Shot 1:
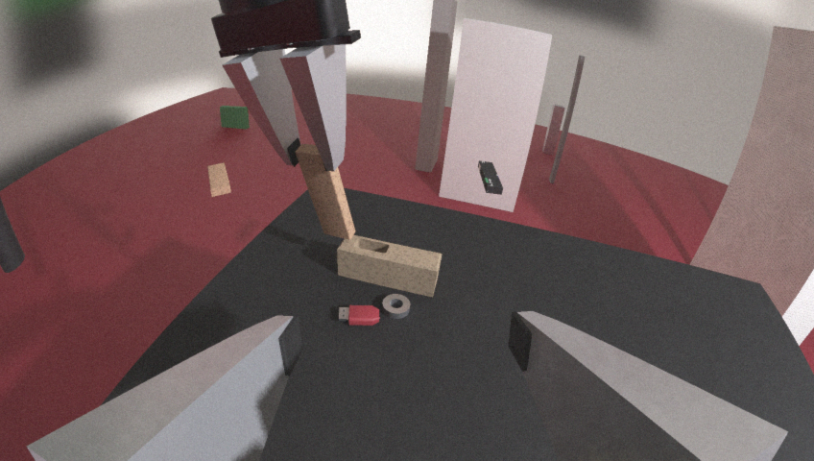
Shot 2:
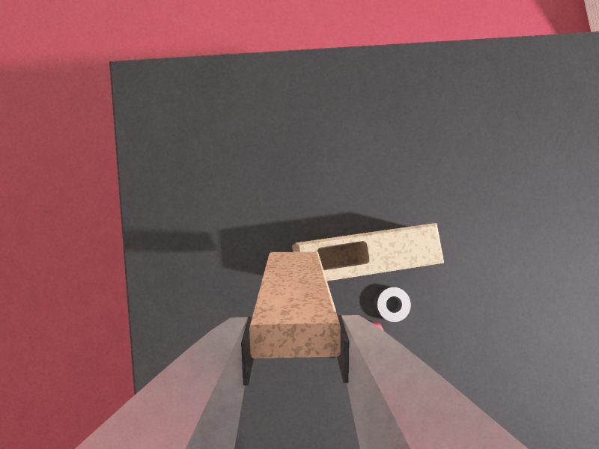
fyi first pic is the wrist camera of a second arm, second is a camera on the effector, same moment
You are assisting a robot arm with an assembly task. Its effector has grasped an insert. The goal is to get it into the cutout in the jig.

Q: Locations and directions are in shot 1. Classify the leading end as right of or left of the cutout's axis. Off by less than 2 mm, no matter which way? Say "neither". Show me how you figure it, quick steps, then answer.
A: Leading end at [339, 232], cutout at [371, 245]
Gap along the axis ≈ 7.0 mm
Pushed straight in, it lands at [339, 238]
Its miss has a component of 31.6 px left
Scale that way ≈ 1.02 px/mm
Offset = 31.6 / 1.02 = 31.0 mm
Answer: Left
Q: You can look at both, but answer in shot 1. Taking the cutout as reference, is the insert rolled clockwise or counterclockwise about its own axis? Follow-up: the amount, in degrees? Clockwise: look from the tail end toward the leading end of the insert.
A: 7° clockwise
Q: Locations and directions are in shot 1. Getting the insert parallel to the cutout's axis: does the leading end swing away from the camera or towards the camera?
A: Towards
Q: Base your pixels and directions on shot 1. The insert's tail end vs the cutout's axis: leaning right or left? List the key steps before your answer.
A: Leading end at [339, 232]
50 mm back along its center line: [327, 193]
If it were straight, that would be at [338, 186]
The difference has a component of 11.0 px left
At about 1.11 px/mm, that's 11.0 / 1.11 = 9.9 mm
Its tail end leans asin(9.9 / 50) = 11° that way, so its leading end points right
Answer: Left
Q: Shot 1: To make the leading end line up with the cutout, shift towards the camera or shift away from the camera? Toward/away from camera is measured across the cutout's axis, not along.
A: Towards
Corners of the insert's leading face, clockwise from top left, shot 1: [329, 224], [355, 230], [350, 239], [323, 233]
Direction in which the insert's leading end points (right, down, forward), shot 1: [0.08, 0.68, 0.73]
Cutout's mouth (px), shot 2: [343, 255]
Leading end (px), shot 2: [293, 261]
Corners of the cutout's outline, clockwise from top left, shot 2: [316, 247], [366, 240], [370, 263], [320, 270]
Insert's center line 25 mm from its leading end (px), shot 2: [294, 274]
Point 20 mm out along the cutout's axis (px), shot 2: [351, 254]
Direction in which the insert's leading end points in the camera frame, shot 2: [-0.01, -0.18, 0.98]
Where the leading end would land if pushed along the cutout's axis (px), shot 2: [293, 261]
